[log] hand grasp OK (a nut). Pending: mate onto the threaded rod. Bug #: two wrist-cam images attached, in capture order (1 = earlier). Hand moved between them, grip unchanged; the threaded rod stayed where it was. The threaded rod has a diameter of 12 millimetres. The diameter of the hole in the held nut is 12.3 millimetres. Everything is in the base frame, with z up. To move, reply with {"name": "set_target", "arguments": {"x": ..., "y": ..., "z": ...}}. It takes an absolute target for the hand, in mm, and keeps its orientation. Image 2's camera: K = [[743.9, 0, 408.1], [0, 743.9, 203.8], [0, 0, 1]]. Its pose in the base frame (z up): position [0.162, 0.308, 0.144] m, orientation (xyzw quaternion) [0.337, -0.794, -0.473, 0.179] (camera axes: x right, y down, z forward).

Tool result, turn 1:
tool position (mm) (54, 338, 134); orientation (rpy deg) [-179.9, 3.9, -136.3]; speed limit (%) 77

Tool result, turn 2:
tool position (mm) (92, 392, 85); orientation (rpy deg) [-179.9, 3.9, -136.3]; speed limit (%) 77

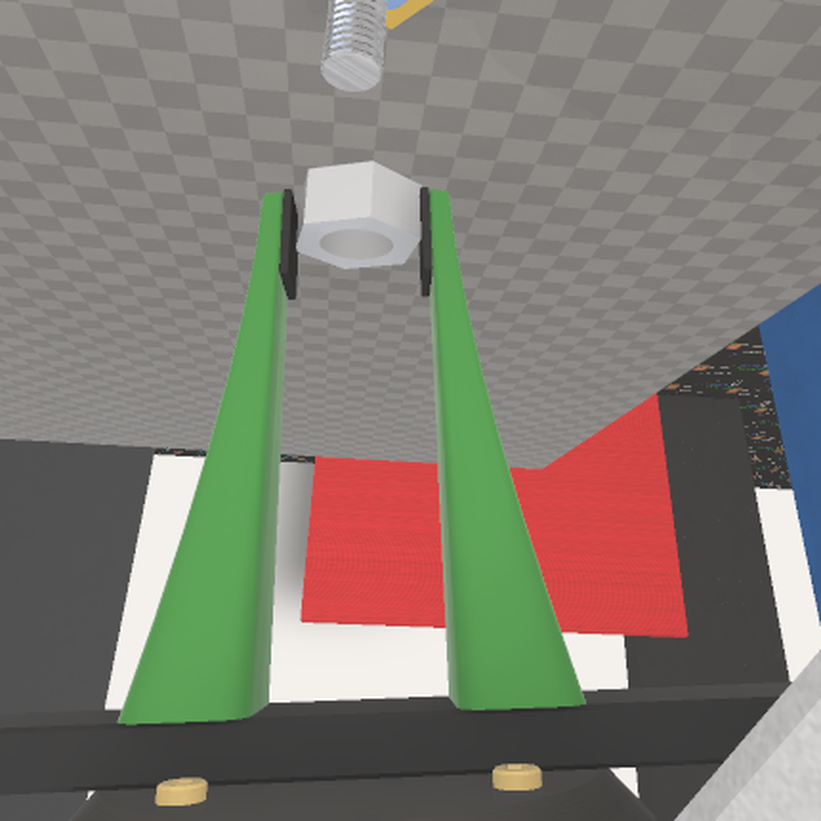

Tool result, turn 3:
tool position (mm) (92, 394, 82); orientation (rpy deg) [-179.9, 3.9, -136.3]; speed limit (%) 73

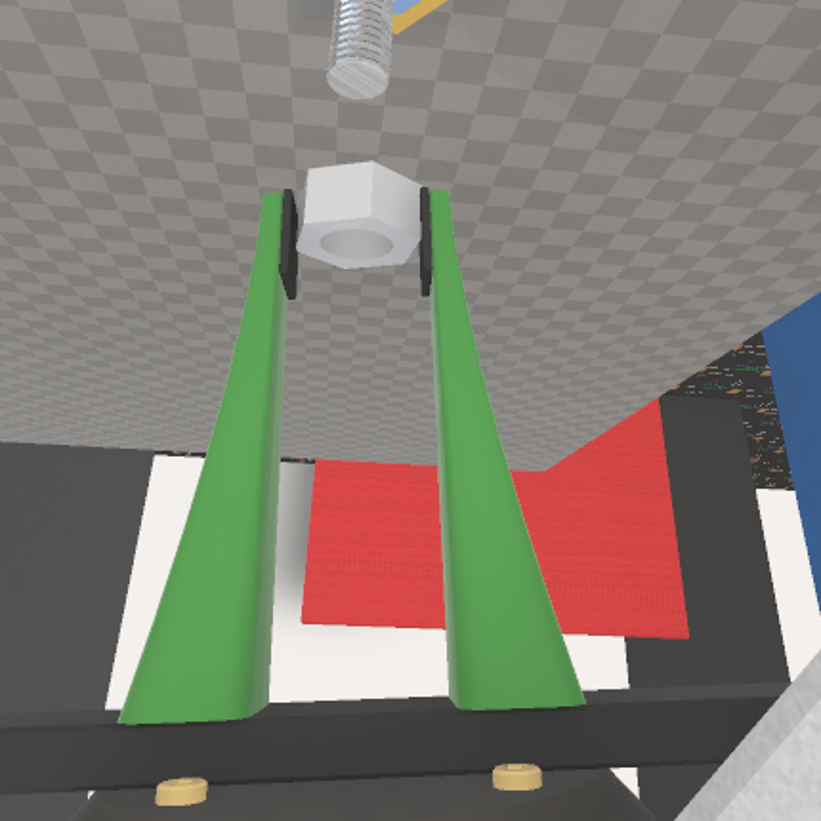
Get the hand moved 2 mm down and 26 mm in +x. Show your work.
Now at (92, 394, 82)
Move by (26, 0, -2)
x: 92 + 26 = 118
y: 394 + 0 = 394
z: 82 - 2 = 80
Final answer: {"name": "set_target", "arguments": {"x": 118, "y": 394, "z": 80}}

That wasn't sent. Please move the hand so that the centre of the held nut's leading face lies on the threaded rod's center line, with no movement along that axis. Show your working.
Now at (92, 394, 82)
Move by (1, 2, 0)
x: 92 + 1 = 93
y: 394 + 2 = 396
z: 82 + 0 = 82
Final answer: {"name": "set_target", "arguments": {"x": 93, "y": 396, "z": 82}}

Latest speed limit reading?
73%

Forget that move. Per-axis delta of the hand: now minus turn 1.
(38, 56, -52)
